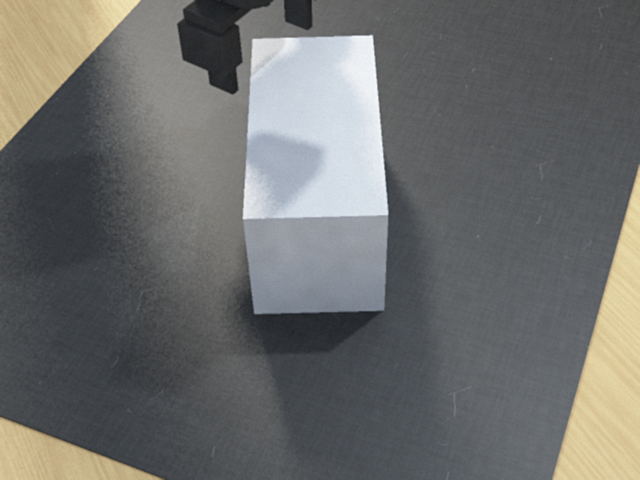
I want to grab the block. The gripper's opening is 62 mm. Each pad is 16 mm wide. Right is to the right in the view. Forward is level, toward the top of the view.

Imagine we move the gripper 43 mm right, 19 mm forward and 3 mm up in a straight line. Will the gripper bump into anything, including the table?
Yes.
